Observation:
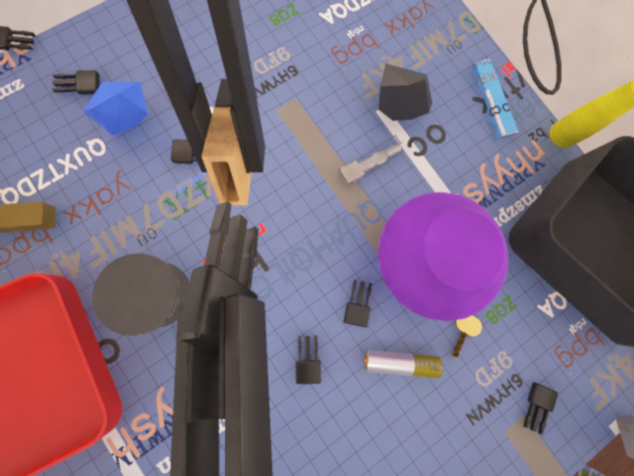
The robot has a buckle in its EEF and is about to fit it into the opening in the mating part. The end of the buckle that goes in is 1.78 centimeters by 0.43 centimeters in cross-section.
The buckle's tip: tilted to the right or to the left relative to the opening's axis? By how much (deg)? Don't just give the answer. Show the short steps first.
Tip at [238, 217]
30 mm back along its center line: [222, 311]
If it were straight, that would be at [224, 310]
The difference has a component of 1.9 px to the left
At about 3.92 px/mm, that's 1.9 / 3.92 = 0.5 mm
Its tail end leans asin(0.5 / 30) = 1° that way, so its tip points to the right
Answer: right, 1°

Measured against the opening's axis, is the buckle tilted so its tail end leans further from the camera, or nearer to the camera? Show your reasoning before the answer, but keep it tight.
If it were straight, the buckle would be seen about 54° from end-on
It's seen about 56° from end-on
Its tail end leans 56 - 54 = 2° further from the camera, so its tip points nearer to the camera
Answer: further

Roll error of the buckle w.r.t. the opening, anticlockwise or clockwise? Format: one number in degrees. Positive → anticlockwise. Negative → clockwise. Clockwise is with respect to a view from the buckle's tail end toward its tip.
25
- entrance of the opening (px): [226, 182]
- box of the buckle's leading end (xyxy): [216, 201, 259, 232]
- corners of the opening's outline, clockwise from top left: [210, 161], [227, 161], [240, 201], [224, 201]
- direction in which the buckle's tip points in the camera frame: [0.03, -0.85, 0.53]
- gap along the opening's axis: 11.6 mm
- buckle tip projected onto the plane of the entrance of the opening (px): [243, 188]
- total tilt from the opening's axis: 2°
